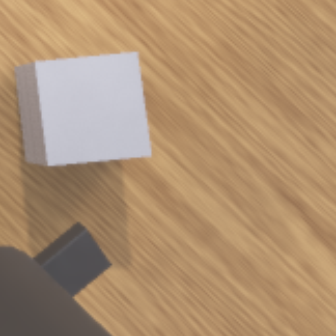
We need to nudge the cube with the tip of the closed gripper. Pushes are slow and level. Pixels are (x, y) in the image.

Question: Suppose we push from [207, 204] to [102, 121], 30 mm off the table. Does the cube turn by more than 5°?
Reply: No.

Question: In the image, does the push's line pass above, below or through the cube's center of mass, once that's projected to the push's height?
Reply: Through it

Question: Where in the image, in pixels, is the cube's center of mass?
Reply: [79, 109]

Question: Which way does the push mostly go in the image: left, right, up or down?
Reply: left
